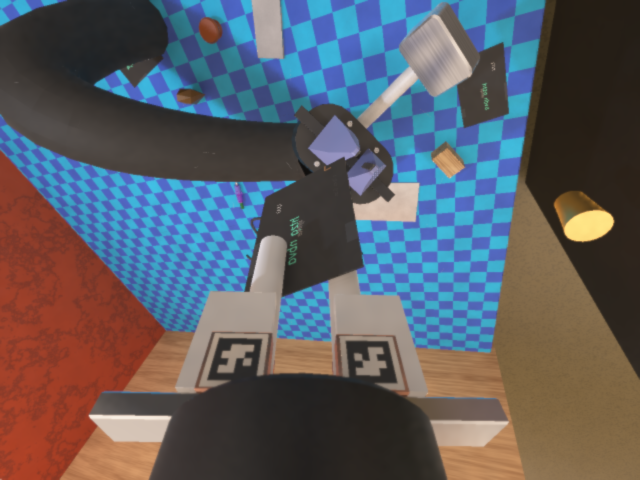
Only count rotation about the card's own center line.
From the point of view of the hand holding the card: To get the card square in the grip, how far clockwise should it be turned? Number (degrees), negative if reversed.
32
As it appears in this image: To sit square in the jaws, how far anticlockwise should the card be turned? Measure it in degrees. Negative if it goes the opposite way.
-32
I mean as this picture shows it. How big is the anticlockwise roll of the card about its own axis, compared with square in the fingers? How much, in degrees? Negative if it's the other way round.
32
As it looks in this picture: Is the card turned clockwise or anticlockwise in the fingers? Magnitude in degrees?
anticlockwise, 32°
